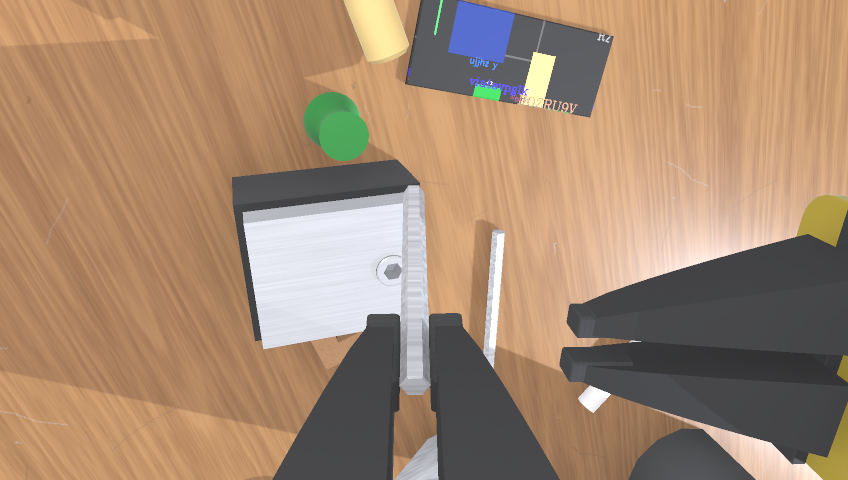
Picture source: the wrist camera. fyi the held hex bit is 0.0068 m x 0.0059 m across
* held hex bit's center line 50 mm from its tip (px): [414, 290]

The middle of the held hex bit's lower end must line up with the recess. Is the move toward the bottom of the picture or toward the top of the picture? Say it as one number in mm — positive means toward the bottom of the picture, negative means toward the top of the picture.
+39.4

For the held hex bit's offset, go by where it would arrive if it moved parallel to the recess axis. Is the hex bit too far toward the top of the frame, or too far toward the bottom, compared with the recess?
Too far toward the top

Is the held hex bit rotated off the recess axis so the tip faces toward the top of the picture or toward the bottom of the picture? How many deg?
up, 12 degrees

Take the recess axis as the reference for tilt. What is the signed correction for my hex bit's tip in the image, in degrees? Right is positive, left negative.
-15°

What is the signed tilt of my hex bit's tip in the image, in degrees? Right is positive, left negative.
15°
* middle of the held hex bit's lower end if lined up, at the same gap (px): [409, 299]
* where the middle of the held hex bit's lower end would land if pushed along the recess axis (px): [395, 172]
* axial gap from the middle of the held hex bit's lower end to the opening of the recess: 23.5 mm
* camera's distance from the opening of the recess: 23.2 cm
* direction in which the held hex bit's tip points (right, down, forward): [-0.02, -0.57, 0.82]
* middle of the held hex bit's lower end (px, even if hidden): [413, 192]
